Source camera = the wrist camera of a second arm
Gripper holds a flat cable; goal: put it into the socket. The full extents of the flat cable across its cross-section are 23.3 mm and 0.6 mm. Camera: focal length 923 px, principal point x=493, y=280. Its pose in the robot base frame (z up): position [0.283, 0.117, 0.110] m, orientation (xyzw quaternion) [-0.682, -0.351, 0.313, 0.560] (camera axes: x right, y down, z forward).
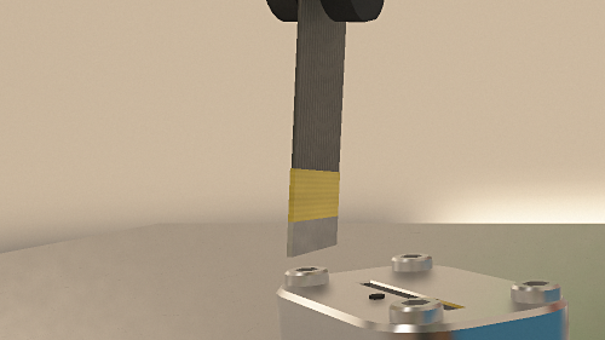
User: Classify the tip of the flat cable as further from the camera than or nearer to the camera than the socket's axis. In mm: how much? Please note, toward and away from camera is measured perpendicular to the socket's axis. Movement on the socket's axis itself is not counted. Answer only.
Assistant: 0 mm
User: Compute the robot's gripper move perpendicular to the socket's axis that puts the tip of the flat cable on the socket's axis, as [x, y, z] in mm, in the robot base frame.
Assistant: [4.7, 10.1, 0.0]
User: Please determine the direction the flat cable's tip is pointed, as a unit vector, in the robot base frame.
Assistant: [0.01, -0.12, -0.99]
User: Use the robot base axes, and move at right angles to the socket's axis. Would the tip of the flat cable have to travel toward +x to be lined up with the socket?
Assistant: Yes
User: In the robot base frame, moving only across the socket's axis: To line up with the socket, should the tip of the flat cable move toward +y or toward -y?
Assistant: +y
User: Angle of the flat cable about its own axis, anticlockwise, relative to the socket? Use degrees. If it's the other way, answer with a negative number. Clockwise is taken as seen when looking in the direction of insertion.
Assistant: -37
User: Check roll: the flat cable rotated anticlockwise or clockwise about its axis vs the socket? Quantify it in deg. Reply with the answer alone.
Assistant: 37° clockwise
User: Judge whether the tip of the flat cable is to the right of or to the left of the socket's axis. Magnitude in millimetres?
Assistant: 11 mm left
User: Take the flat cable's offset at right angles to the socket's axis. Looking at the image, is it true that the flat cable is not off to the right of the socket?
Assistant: Yes
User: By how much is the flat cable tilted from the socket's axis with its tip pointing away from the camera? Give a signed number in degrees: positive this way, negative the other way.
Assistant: -3
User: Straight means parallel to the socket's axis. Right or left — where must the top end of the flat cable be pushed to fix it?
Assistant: It must be pushed to the left.
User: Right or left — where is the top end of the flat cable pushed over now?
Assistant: It is pushed over to the right.
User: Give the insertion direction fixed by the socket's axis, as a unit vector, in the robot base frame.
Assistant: [0.00, 0.00, -1.00]
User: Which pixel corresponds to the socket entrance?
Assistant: x=405, y=293
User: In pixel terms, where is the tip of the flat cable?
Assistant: x=314, y=250
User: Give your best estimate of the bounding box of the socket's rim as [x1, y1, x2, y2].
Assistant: [356, 280, 463, 309]
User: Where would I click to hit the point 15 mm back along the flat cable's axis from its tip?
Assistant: x=319, y=129
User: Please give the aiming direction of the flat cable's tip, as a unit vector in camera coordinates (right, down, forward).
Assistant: [-0.06, 0.99, 0.10]
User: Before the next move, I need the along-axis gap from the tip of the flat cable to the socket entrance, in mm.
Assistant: 6
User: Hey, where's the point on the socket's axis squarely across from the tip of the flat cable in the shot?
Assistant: x=403, y=245
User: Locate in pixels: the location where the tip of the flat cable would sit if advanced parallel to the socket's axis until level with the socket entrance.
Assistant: x=317, y=299
